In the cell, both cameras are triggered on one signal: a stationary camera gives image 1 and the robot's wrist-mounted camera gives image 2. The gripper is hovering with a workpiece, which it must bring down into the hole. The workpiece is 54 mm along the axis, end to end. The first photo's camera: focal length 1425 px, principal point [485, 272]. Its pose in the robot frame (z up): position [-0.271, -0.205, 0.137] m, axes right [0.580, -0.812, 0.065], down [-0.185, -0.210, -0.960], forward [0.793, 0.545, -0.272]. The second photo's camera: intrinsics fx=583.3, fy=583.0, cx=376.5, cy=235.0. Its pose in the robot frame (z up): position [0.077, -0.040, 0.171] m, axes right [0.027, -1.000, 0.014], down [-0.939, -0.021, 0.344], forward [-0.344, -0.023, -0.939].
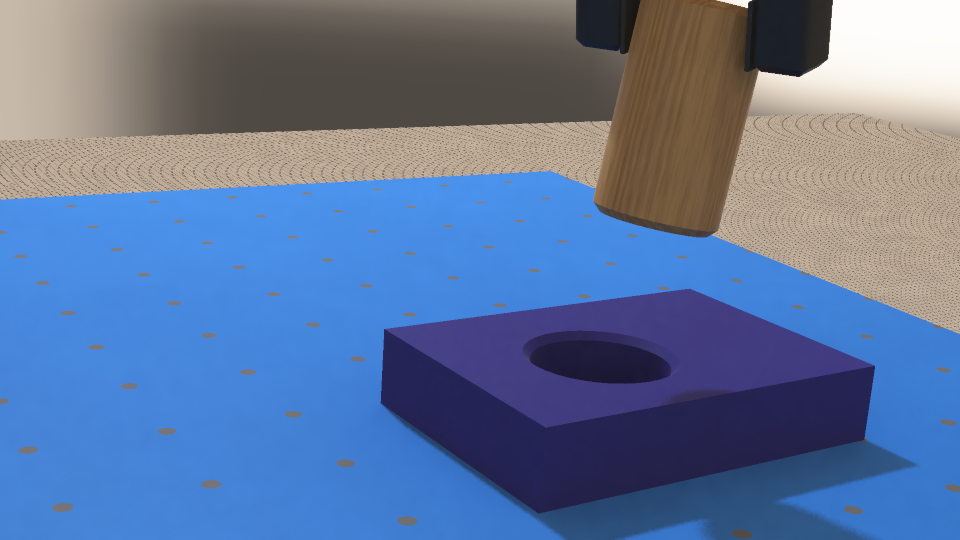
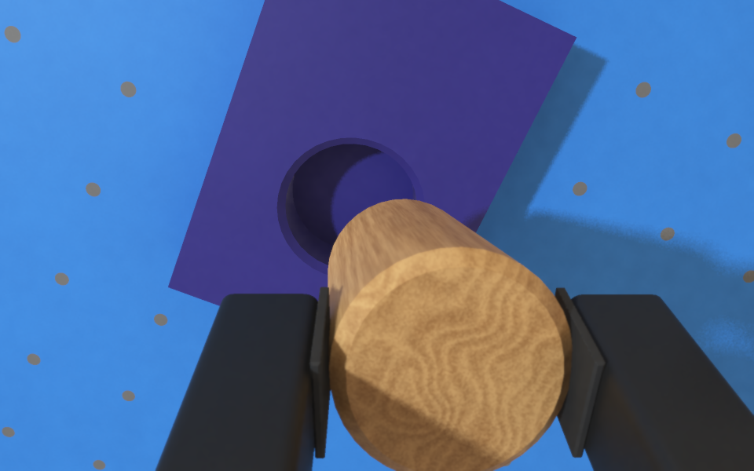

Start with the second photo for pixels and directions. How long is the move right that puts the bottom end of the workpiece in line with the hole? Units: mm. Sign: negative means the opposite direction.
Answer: -11
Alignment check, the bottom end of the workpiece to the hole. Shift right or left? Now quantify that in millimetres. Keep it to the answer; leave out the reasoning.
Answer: Left, 11 mm
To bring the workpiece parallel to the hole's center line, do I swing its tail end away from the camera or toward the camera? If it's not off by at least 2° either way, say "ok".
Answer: Away
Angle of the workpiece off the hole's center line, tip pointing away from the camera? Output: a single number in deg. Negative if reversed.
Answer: 10
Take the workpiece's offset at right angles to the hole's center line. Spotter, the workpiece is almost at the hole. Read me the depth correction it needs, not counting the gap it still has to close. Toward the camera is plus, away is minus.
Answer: +2 mm
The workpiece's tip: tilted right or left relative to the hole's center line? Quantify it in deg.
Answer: Left, 4°
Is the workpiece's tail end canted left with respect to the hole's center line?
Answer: No
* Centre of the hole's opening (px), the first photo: [601, 355]
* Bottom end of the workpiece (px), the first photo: [653, 223]
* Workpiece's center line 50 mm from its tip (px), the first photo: [704, 17]
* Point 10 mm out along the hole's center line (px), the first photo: [604, 318]
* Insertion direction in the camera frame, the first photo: [-0.07, 0.96, 0.27]
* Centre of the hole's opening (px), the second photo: [351, 211]
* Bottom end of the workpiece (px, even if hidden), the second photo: [400, 270]
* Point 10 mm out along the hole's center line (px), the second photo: [350, 223]
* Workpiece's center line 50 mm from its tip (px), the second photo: [450, 362]
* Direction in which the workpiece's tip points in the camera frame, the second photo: [-0.09, -0.18, 0.98]
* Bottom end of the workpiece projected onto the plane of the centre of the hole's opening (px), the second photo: [393, 215]
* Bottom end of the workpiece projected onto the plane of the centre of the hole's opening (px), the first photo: [638, 368]
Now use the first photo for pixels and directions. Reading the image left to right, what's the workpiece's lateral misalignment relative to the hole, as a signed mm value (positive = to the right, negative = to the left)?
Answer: +10 mm
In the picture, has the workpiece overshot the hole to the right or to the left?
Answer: It has overshot to the right.
